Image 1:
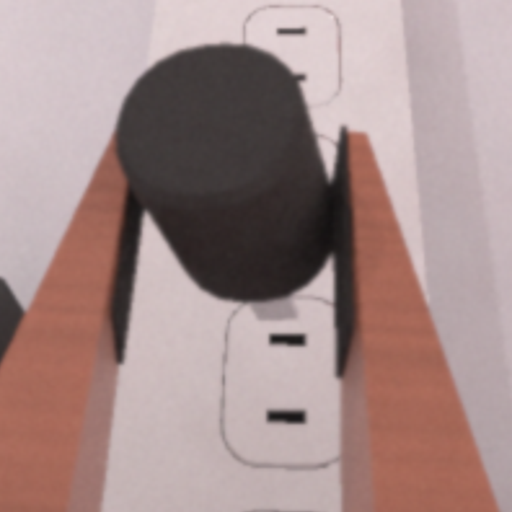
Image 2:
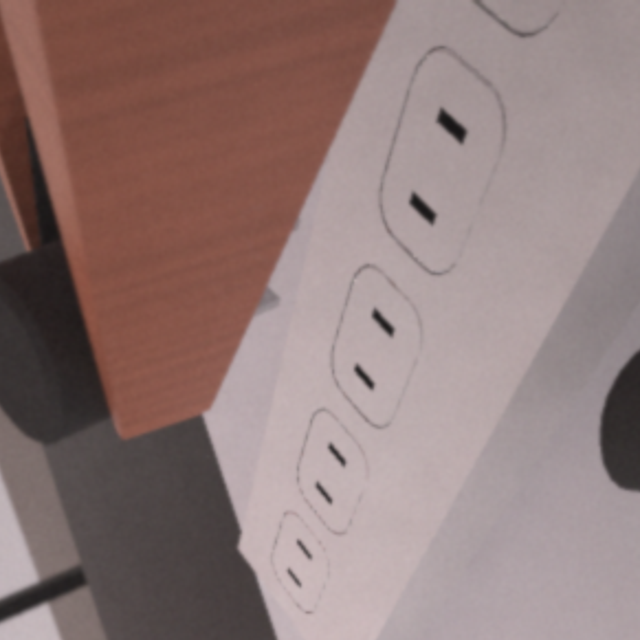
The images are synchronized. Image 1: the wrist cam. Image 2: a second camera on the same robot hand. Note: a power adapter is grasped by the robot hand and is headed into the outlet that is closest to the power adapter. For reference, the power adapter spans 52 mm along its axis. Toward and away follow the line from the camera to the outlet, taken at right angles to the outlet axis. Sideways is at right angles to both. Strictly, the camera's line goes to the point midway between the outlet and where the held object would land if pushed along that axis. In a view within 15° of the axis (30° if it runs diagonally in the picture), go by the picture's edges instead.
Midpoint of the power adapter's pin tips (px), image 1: (279, 274)
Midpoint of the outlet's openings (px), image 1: (286, 377)
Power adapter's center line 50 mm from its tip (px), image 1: (209, 122)
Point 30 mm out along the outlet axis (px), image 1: (277, 308)
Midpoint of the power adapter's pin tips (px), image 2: (278, 253)
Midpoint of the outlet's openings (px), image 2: (436, 169)
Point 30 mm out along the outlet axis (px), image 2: (285, 220)
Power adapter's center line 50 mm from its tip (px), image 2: (16, 361)
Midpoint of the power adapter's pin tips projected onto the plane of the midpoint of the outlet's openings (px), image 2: (424, 201)
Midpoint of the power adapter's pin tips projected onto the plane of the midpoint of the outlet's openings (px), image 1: (287, 346)
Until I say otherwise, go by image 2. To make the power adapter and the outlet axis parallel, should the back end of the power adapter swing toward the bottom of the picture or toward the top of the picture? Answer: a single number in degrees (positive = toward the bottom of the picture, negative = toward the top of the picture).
-2
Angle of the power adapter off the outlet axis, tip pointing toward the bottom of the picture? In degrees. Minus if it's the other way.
-2
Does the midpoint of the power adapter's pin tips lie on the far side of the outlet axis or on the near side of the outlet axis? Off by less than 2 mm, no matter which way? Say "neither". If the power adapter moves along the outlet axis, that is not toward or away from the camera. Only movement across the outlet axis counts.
Far side
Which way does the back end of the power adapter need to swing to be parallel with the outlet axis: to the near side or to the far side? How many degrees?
Far side, 7°
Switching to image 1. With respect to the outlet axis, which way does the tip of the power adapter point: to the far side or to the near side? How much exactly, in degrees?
Far side, 2°
